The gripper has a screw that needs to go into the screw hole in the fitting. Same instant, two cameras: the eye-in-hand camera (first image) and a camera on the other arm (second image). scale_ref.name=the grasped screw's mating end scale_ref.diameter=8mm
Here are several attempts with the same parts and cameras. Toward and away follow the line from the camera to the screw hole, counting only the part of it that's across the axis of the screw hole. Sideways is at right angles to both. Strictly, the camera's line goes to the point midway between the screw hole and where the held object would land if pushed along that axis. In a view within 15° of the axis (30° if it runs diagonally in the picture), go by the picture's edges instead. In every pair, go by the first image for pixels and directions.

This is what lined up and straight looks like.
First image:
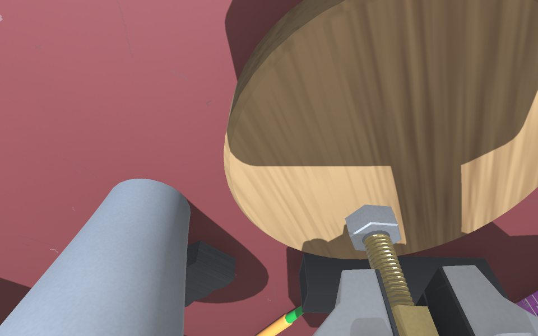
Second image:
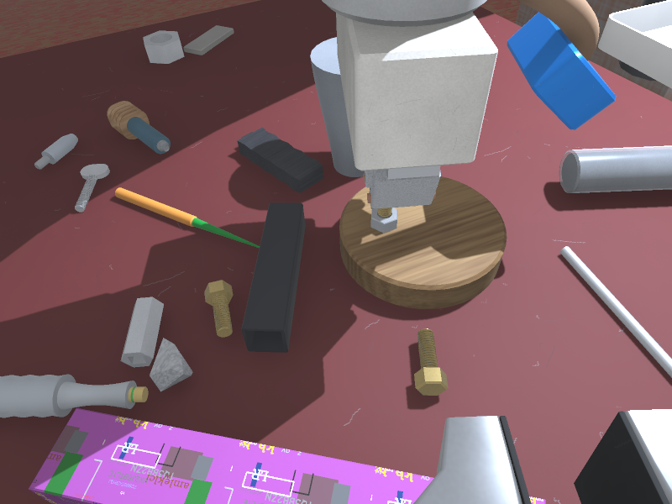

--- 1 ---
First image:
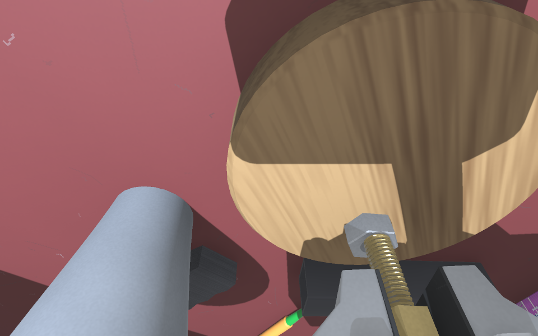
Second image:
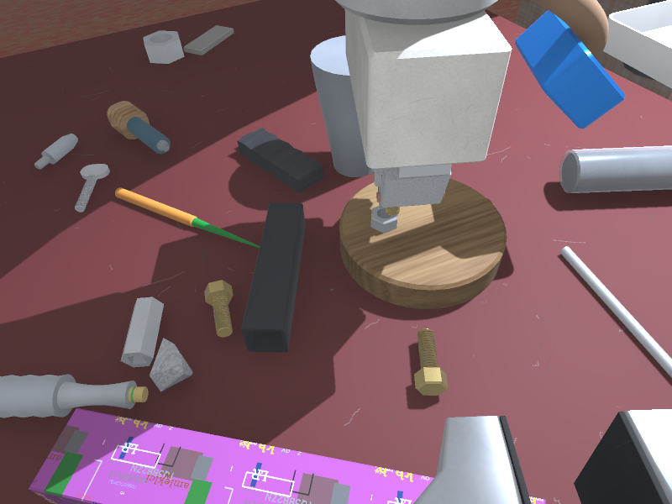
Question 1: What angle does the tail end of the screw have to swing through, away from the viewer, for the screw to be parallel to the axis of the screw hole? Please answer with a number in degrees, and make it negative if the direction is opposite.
0
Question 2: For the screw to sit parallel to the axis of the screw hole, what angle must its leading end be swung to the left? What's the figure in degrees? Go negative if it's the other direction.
0
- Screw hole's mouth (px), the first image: [373, 245]
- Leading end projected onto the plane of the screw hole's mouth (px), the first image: [375, 237]
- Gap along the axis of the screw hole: 1 mm

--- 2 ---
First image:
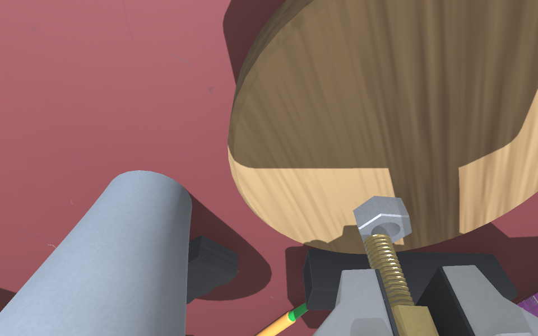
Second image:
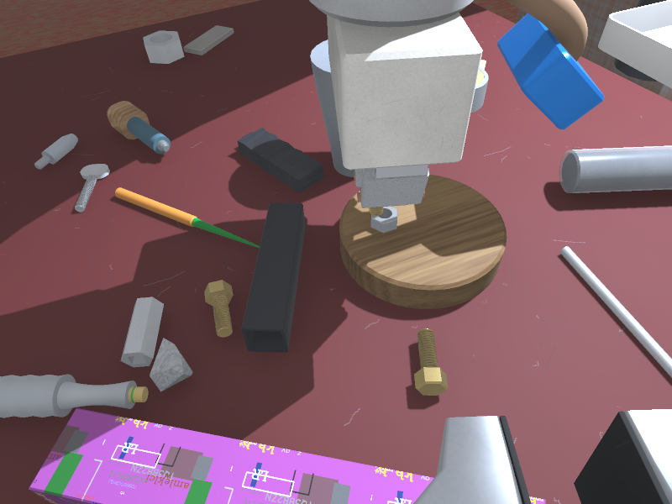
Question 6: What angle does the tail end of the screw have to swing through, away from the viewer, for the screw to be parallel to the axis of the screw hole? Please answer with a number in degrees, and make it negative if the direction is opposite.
0
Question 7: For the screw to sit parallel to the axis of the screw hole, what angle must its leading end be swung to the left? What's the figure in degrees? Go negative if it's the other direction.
0
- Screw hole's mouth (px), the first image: [385, 231]
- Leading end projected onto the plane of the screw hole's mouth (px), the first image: [376, 240]
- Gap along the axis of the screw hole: 0 mm
